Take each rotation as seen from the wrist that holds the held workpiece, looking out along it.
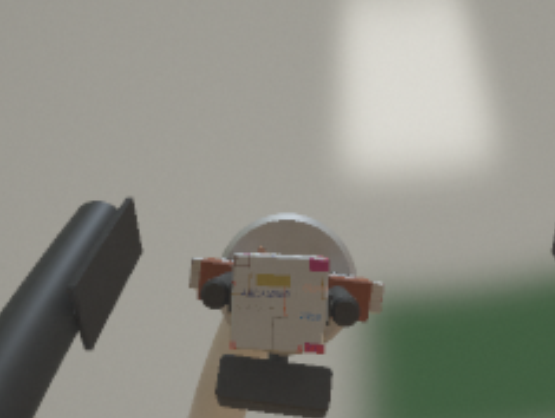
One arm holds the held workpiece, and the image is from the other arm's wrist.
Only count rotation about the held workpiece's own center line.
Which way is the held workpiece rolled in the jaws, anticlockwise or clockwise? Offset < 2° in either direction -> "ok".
clockwise

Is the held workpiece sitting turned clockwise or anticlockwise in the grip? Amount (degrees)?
clockwise, 4°
